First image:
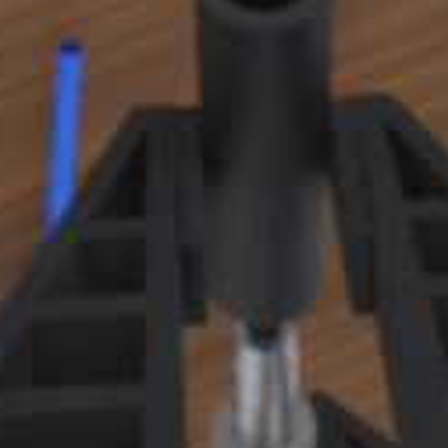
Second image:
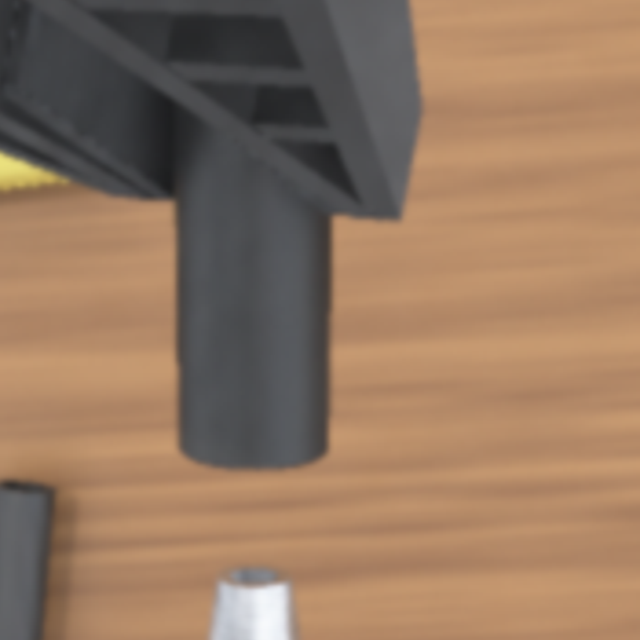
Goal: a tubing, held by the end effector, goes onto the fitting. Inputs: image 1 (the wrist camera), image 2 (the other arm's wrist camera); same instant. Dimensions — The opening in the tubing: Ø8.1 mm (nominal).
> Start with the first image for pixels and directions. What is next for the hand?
It's lined up and straight, so guide it straight on.
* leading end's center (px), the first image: (264, 276)
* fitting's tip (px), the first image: (263, 326)
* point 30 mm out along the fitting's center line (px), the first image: (264, 165)
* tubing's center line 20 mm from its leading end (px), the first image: (264, 164)
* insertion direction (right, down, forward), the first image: [-0.02, 0.70, 0.71]
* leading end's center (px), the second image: (253, 451)
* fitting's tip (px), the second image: (254, 576)
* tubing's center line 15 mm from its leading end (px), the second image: (254, 256)
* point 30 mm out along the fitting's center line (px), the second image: (255, 192)
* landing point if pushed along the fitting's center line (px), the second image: (253, 576)
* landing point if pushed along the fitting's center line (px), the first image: (264, 327)
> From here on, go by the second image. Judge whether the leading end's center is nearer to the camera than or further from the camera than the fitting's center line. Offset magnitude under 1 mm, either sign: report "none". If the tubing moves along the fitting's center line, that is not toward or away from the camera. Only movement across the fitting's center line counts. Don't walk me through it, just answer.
none
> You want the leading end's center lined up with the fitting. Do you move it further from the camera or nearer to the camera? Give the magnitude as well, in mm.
0.1 mm further
